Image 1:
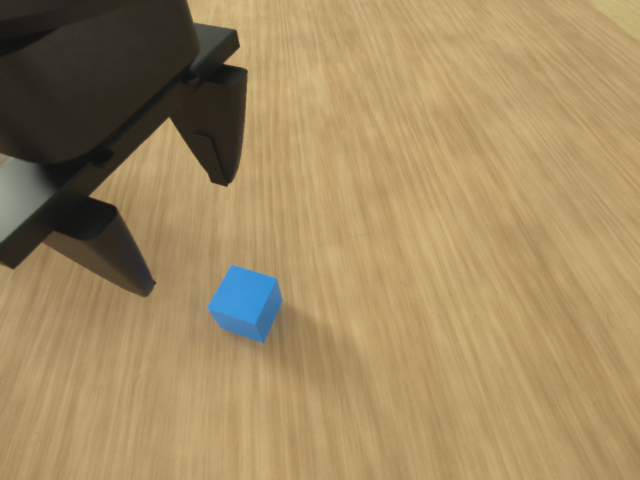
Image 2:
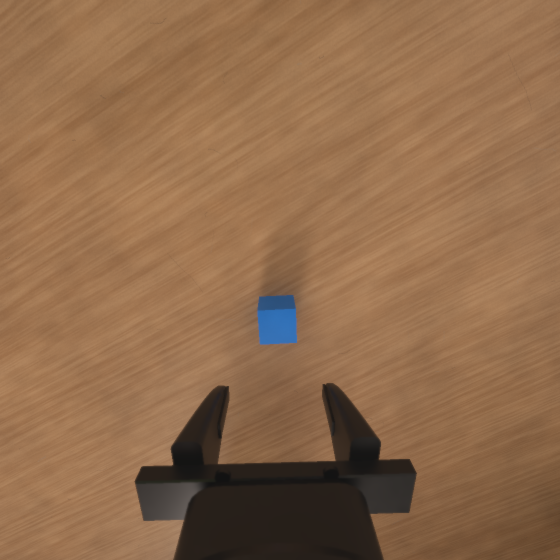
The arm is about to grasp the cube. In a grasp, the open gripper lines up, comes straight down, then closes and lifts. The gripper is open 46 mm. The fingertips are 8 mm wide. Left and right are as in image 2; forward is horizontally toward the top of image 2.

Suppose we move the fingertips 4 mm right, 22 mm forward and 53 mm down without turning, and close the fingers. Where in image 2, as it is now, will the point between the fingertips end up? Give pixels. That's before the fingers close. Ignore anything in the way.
(280, 307)

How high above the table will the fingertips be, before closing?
8 mm

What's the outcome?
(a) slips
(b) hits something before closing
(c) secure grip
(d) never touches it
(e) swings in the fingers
c
